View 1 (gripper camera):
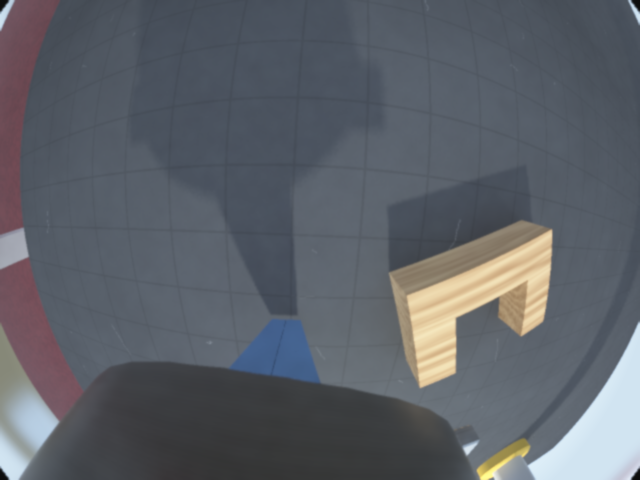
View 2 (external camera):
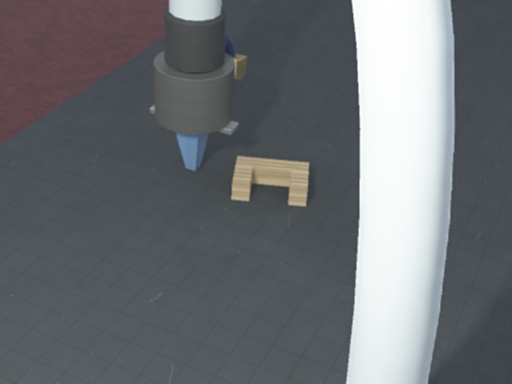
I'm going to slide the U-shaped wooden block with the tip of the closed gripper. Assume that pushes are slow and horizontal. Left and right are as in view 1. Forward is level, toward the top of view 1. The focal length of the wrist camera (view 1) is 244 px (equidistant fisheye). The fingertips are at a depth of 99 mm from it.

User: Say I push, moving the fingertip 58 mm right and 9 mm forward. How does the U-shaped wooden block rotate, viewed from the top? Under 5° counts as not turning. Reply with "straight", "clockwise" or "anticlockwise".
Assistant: straight

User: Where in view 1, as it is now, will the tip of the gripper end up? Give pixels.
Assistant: (418, 305)

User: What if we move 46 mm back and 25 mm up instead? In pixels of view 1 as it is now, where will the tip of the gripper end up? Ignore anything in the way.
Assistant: (290, 432)

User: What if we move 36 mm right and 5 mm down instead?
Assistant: (367, 321)

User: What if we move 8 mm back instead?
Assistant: (288, 342)

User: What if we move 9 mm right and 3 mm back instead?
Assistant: (308, 334)

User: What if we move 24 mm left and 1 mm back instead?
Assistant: (234, 329)
